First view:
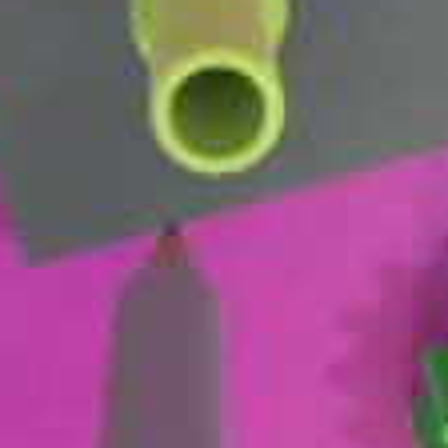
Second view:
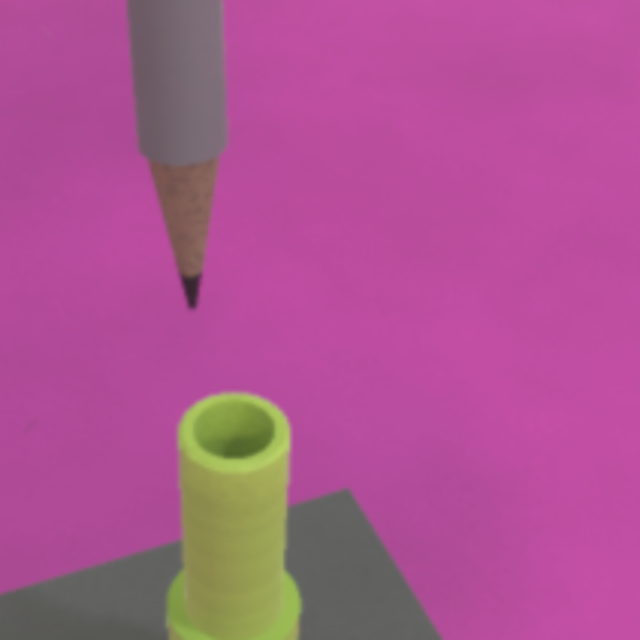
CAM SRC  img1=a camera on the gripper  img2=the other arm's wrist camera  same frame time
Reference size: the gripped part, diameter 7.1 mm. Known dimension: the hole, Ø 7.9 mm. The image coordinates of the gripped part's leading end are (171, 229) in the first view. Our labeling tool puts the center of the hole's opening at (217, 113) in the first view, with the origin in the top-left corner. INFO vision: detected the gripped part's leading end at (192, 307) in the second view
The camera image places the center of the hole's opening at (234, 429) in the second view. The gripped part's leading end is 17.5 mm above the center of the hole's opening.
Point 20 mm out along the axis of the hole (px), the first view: (225, 211)
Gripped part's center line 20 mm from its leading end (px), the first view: (166, 338)
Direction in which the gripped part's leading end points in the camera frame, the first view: [0.04, -0.39, 0.92]
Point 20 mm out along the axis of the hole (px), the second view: (234, 264)
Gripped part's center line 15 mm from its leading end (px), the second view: (183, 155)
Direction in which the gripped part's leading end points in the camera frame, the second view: [0.03, 0.75, 0.67]
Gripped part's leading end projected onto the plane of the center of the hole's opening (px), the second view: (196, 449)
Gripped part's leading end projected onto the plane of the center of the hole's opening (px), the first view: (169, 141)
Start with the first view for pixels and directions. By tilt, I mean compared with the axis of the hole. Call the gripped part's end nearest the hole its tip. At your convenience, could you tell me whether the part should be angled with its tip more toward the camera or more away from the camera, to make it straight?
Toward
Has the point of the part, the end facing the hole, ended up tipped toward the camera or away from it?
Away from it
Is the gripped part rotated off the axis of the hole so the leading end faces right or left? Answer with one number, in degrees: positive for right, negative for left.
1
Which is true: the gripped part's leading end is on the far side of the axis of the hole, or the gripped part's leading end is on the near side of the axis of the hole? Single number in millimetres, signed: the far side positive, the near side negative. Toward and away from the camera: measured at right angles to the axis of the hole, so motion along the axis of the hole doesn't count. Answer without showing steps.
2.2
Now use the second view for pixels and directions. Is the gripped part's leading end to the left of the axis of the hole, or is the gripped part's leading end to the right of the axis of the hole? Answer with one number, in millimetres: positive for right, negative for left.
-3.6
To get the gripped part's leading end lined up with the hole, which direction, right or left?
Right
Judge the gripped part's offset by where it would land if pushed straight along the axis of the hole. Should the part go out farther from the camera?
Yes
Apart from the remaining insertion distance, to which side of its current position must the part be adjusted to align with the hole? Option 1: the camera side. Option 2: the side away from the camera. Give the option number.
2
